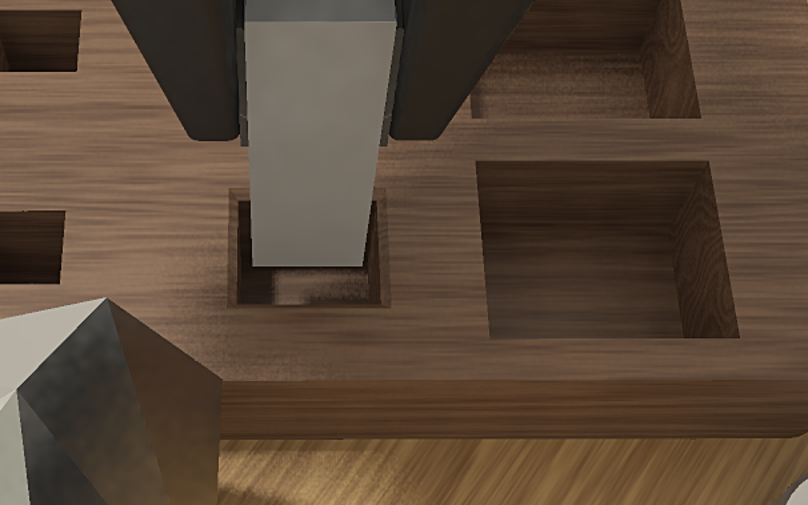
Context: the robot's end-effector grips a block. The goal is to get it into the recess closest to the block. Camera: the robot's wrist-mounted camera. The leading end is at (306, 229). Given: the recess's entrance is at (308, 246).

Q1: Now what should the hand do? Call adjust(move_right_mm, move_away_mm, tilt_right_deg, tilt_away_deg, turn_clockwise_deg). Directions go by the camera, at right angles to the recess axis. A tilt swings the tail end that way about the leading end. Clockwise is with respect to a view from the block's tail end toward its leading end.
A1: adjust(0.3, 0.4, 0, 0, 0)
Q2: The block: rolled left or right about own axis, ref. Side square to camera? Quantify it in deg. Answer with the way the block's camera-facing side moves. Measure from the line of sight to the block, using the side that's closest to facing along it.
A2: 3° right
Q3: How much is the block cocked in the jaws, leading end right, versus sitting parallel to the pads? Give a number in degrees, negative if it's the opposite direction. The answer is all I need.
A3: 0
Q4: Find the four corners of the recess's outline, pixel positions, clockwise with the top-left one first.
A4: (237, 195), (377, 195), (381, 300), (236, 300)
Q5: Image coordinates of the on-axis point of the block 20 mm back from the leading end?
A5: (311, 147)
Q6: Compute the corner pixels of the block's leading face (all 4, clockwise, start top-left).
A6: (253, 193), (359, 193), (362, 266), (252, 266)
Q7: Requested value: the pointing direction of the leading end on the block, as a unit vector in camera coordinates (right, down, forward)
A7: [-0.01, 0.39, 0.92]
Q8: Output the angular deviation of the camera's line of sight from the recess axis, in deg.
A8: 30
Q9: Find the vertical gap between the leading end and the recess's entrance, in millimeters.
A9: 5.5
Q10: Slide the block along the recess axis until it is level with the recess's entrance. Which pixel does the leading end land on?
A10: (305, 249)
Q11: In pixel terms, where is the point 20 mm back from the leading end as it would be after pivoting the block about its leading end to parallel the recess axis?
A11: (310, 147)
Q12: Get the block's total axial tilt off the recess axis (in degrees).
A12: 0
